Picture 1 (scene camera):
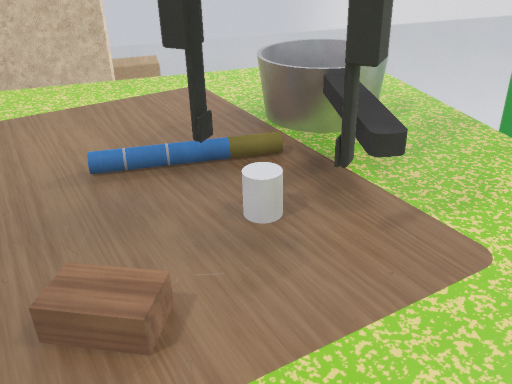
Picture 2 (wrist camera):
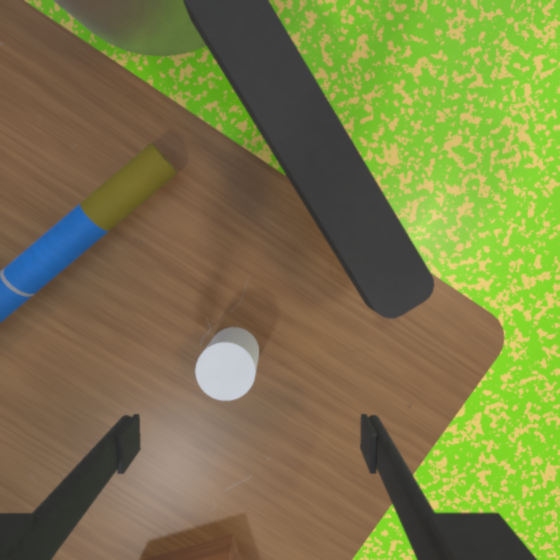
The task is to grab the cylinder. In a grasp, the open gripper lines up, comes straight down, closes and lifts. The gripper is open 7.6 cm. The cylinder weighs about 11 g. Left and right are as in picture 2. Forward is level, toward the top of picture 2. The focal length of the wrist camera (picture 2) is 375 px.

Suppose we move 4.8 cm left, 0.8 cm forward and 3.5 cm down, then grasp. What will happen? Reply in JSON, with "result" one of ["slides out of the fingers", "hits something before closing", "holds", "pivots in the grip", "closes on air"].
{"result": "hits something before closing"}

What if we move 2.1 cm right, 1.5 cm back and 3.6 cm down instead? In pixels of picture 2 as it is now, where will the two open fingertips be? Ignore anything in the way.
[219, 424] and [390, 424]
